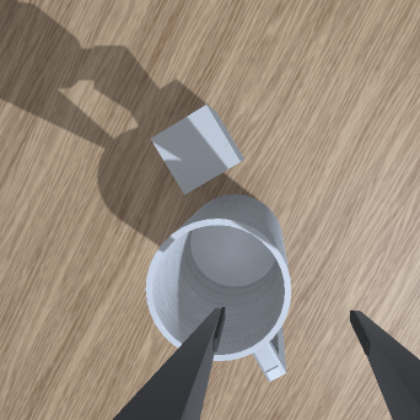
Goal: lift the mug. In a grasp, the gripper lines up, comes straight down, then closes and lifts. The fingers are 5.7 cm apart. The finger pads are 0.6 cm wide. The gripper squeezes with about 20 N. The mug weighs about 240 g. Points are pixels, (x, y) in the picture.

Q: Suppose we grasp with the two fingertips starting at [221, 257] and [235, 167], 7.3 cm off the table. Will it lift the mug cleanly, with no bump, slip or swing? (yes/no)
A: yes
